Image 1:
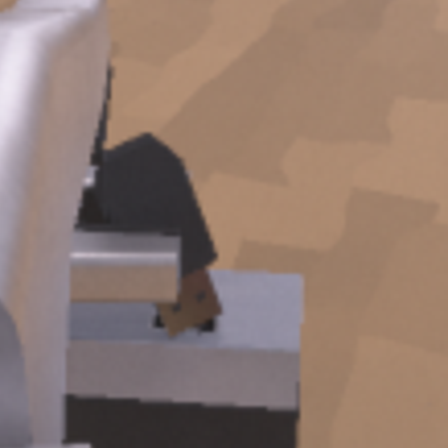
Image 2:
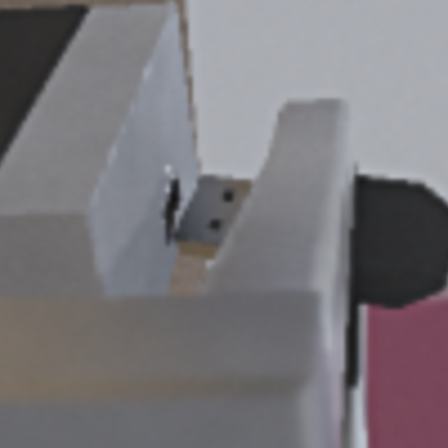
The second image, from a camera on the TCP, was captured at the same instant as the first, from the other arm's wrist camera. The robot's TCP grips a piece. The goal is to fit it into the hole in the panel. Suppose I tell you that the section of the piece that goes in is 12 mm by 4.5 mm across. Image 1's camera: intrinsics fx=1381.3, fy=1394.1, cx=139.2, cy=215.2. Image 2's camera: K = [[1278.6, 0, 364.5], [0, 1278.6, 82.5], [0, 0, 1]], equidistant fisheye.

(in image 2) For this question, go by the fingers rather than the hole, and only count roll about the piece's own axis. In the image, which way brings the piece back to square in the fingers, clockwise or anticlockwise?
clockwise
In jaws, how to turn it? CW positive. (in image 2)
+24°
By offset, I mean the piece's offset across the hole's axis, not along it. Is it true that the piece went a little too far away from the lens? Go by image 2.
Yes
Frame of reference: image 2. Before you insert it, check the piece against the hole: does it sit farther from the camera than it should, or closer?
Farther
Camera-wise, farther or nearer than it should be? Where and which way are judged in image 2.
Farther
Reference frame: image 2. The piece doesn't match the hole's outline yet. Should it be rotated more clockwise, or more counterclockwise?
It should be rotated more clockwise.
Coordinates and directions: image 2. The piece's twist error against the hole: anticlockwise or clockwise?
The twist error is anticlockwise.
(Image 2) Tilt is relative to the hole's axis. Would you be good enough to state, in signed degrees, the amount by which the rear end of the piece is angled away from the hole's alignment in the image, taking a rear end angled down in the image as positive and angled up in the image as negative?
+10°
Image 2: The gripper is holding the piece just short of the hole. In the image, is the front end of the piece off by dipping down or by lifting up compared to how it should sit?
up
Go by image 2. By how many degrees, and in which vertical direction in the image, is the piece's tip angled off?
10° up
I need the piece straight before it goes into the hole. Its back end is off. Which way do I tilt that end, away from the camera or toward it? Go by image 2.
Away from the camera.
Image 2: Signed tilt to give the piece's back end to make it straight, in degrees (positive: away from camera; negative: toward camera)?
+17°
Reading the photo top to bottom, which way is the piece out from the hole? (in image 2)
Toward the bottom
